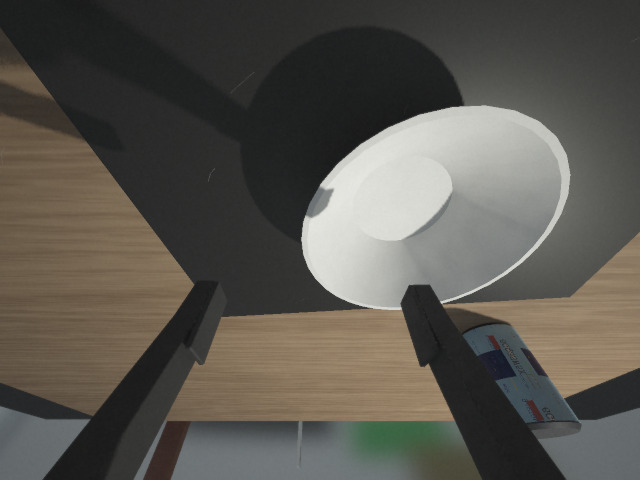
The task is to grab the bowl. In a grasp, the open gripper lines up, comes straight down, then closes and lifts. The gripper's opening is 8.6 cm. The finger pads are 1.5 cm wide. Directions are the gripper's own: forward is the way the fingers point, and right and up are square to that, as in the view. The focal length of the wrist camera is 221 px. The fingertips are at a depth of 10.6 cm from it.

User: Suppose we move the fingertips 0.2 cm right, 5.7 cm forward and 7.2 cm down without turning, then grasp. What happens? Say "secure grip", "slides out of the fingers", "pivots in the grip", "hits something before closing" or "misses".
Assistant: hits something before closing

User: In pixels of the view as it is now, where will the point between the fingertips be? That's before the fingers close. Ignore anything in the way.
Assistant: [316, 288]

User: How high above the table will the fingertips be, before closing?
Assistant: 3.3 cm
